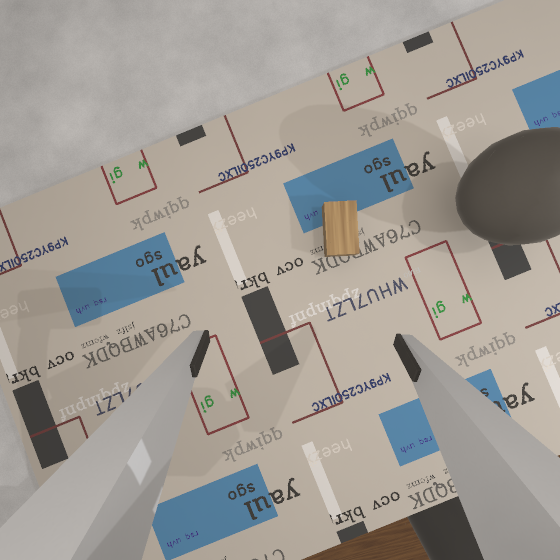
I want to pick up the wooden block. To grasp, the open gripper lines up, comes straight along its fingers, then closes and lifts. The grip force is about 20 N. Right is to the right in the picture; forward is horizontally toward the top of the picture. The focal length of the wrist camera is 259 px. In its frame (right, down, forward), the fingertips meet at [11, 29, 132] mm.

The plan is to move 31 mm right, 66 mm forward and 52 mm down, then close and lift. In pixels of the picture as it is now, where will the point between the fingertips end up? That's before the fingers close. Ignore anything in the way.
[339, 230]

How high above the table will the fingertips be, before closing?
8 mm

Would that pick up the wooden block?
Yes.

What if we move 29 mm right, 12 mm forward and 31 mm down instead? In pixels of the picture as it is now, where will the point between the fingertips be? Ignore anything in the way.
[344, 307]

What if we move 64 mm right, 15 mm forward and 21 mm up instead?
[455, 311]

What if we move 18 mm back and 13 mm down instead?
[299, 365]

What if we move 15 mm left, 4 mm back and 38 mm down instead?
[274, 331]

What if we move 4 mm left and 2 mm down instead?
[292, 336]

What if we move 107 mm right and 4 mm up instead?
[521, 339]

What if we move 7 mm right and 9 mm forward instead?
[315, 320]

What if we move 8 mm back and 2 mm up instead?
[301, 352]
